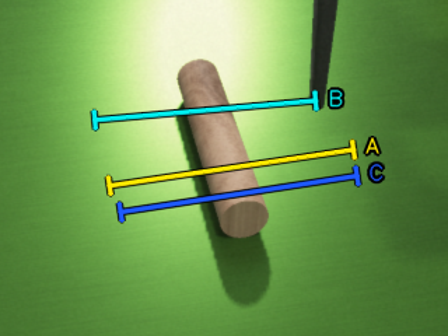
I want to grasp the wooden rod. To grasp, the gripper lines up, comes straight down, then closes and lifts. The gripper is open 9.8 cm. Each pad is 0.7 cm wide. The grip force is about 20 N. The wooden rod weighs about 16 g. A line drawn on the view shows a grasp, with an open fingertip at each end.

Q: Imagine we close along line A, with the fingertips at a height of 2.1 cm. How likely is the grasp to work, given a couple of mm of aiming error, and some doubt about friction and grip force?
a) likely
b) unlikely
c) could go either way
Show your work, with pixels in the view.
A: Open fingertips: (109, 185) and (353, 149)
Way in: clear.
Between the pads: nothing. They close 0.2 cm short of it.
Answer: b
